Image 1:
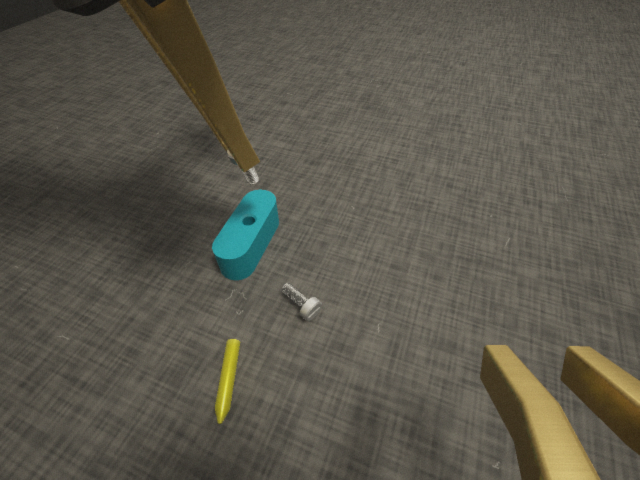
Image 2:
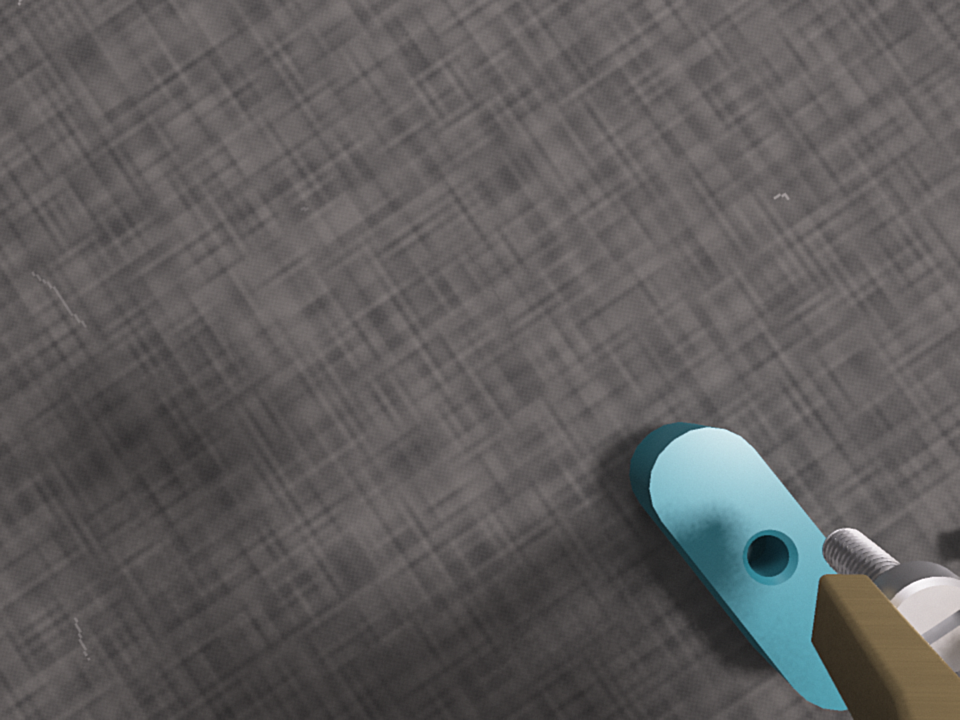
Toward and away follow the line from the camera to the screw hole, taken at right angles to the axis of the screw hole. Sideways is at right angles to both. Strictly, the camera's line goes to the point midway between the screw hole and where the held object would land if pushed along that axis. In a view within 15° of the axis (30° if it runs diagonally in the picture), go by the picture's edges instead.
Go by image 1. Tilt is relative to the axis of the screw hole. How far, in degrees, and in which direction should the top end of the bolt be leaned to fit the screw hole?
11° to the right
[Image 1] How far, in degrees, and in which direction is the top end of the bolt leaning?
11° to the left
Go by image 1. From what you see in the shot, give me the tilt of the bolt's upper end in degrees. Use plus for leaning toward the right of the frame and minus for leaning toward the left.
-11°
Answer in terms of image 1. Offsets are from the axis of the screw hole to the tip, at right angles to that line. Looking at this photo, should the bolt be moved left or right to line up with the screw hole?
It should be moved left.
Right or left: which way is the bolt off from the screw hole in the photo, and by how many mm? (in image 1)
Right, 9 mm
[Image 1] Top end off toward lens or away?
toward
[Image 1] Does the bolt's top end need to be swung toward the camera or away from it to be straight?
The top end needs to be swung away from the camera.
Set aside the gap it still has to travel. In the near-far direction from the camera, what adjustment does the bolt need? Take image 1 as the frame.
Move it nearer the camera.
